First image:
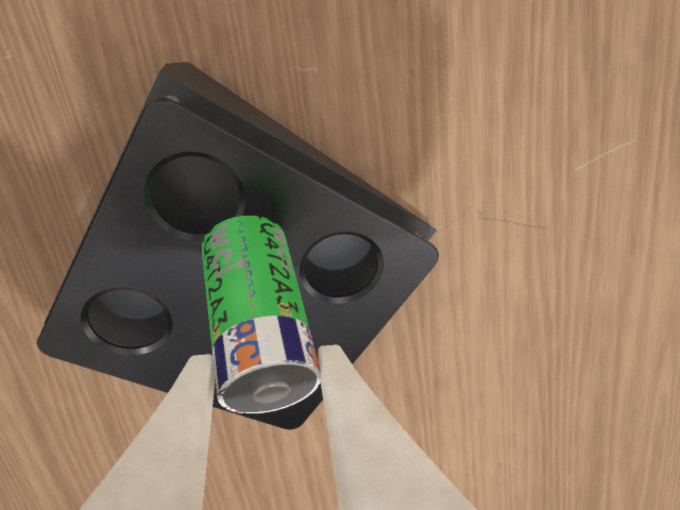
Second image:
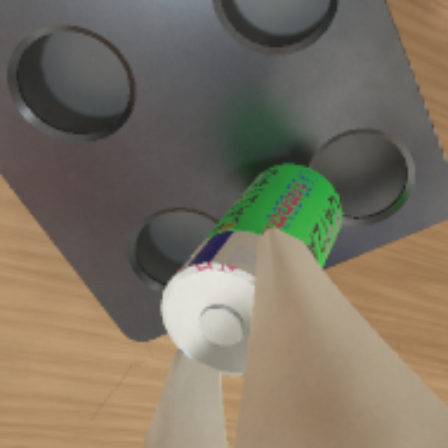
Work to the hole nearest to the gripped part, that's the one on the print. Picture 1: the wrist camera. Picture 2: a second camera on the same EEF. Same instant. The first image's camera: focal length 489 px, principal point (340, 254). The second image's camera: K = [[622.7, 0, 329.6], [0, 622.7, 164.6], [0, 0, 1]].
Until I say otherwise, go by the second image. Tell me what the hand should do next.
Tilt the gripped part's rear end 17 deg right and 7 deg away from the camera, pivoting on its tip. Shift the gripped part 19 mm right and 1 mm towards the camera. Then slide it straight in.
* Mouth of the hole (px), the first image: (195, 198)
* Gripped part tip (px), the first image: (244, 245)
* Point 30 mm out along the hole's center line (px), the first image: (183, 248)
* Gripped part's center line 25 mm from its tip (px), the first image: (256, 309)
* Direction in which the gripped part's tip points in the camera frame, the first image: [-0.26, -0.73, 0.63]
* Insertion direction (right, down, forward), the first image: [-0.14, -0.52, 0.84]
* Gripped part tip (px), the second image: (294, 209)
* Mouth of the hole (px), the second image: (361, 179)
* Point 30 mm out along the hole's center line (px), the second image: (378, 238)
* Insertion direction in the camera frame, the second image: [-0.09, -0.44, 0.90]
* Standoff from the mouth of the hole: 8 mm
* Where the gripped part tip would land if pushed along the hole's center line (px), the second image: (293, 195)
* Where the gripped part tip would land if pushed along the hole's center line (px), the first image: (245, 233)
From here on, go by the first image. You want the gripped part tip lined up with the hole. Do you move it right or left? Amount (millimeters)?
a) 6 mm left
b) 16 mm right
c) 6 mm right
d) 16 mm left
d
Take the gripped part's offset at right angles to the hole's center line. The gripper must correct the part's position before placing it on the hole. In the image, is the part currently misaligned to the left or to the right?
To the right
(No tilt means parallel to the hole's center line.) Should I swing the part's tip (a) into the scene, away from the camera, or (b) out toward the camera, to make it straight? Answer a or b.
a
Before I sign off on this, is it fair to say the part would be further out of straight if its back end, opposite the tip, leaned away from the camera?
Yes
